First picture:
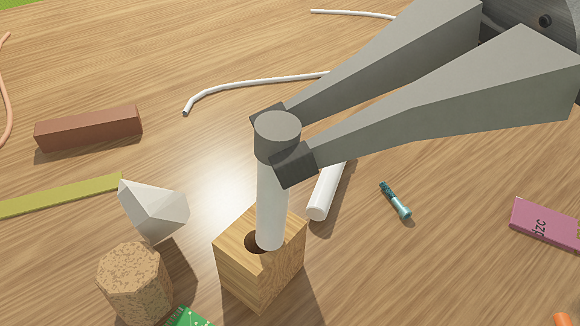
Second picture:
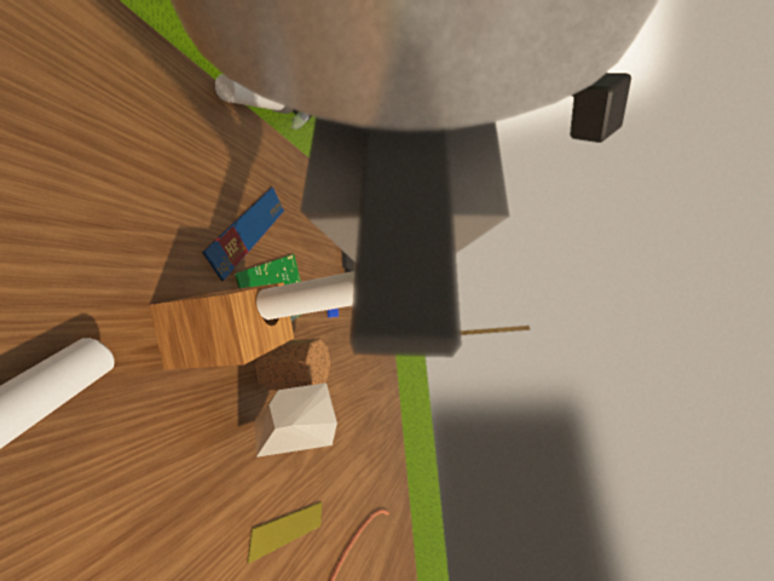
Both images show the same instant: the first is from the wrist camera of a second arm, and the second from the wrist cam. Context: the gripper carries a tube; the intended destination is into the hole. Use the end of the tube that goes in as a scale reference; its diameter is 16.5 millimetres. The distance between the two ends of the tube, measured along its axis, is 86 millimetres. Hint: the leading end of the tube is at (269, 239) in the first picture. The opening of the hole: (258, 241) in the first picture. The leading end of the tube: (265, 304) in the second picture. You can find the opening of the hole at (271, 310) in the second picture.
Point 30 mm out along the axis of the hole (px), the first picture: (256, 209)
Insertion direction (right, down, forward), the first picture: [-0.02, 0.70, 0.71]
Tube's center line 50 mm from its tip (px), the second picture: (348, 289)
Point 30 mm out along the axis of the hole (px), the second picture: (319, 305)
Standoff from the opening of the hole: 0.6 mm
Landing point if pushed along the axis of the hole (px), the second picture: (264, 304)
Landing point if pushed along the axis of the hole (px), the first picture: (269, 240)

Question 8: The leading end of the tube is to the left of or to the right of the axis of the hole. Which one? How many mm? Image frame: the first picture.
Right, 6.3 mm

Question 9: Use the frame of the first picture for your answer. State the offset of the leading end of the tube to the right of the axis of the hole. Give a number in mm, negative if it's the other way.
6.3

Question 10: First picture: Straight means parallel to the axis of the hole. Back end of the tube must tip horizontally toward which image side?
Left

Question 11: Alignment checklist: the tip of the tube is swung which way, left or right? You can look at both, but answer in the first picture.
left

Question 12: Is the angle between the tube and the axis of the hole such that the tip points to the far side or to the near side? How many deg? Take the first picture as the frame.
Far side, 1°

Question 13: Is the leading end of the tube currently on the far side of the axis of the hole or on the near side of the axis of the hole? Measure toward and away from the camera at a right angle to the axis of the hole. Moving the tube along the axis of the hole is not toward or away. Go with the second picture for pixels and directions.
Near side
